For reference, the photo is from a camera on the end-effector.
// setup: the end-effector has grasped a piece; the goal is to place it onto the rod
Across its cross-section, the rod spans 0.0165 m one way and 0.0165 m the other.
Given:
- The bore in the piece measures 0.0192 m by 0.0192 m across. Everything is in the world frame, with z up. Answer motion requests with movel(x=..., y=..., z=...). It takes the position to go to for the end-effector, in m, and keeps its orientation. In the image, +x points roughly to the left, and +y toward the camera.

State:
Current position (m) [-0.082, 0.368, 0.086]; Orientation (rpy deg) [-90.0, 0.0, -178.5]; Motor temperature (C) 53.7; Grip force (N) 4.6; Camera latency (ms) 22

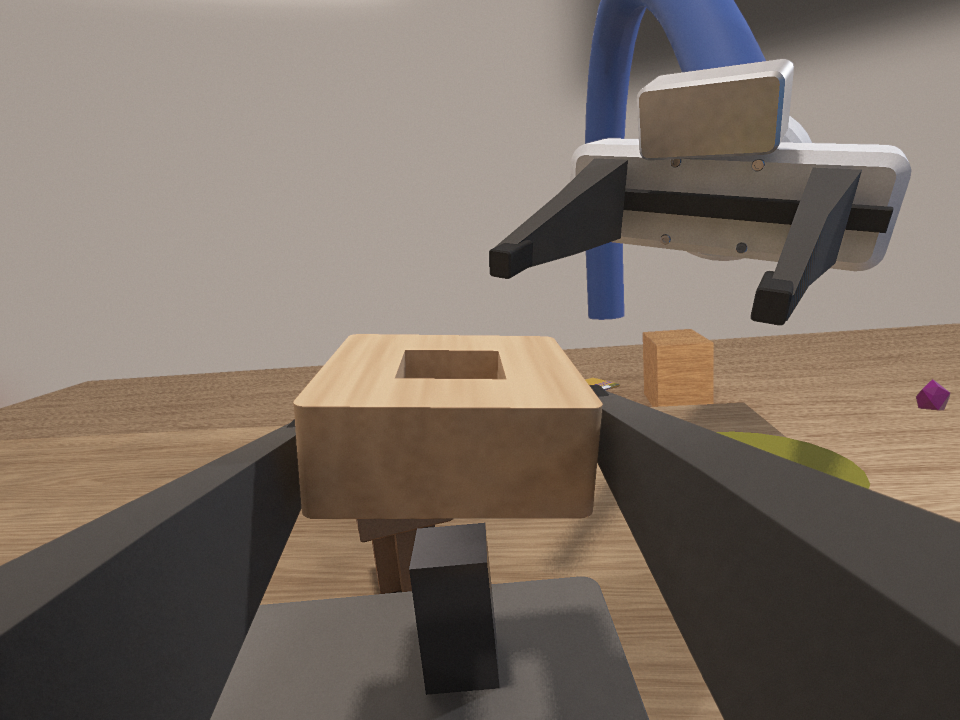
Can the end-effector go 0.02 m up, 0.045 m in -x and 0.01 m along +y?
movel(x=-0.127, y=0.378, z=0.106)

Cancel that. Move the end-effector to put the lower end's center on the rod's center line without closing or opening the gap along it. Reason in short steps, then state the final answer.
Now at [-0.082, 0.368, 0.086]
Move by [0.003, -0.009, 0.000]
x: -0.082 + 0.003 = -0.079
y: 0.368 - 0.009 = 0.359
z: 0.086 + 0.000 = 0.086
=> movel(x=-0.079, y=0.359, z=0.086)
